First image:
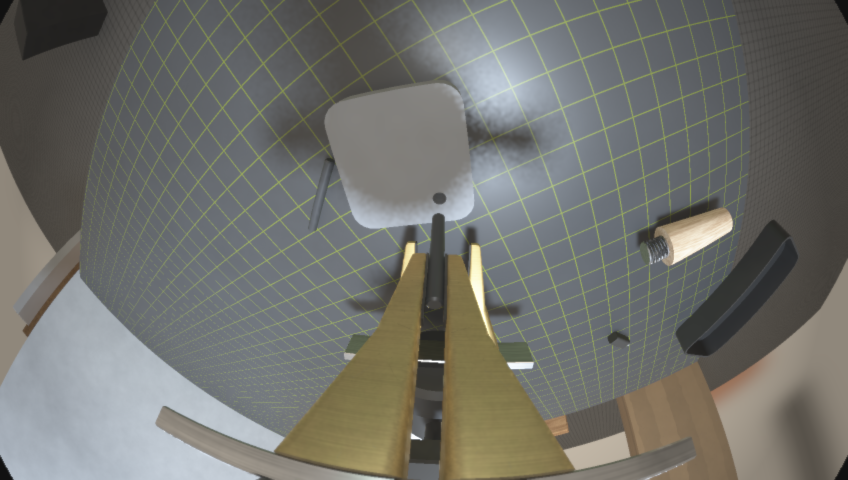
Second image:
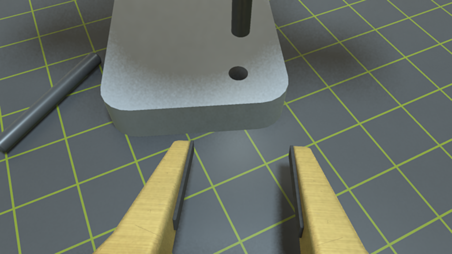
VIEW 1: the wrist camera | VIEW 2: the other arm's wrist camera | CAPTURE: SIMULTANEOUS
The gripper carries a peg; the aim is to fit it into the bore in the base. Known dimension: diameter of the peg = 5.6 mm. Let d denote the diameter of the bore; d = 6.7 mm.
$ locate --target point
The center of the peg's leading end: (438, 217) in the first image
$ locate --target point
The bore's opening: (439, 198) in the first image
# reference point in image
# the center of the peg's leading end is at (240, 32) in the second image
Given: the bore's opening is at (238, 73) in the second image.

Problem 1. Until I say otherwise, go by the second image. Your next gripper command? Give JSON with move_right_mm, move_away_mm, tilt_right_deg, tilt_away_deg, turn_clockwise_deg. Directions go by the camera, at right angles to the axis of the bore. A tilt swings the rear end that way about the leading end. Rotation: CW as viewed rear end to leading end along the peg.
{"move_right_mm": 0.0, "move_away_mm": 0.0, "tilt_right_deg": 0, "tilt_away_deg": 0, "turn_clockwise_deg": 0}
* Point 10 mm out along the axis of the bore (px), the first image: (439, 209)
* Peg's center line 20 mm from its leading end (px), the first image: (437, 246)
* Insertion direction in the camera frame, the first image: [0.07, -0.60, 0.80]
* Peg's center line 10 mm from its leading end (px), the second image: (241, 4)
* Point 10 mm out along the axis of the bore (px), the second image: (239, 51)
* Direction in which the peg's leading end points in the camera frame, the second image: [-0.01, 0.57, 0.82]
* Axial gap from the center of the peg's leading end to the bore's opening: 17 mm
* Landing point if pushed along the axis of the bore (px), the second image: (238, 73)
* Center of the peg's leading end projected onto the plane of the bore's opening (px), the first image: (439, 198)
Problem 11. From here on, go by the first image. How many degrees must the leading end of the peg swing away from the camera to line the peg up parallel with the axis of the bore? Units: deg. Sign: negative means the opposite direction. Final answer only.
0
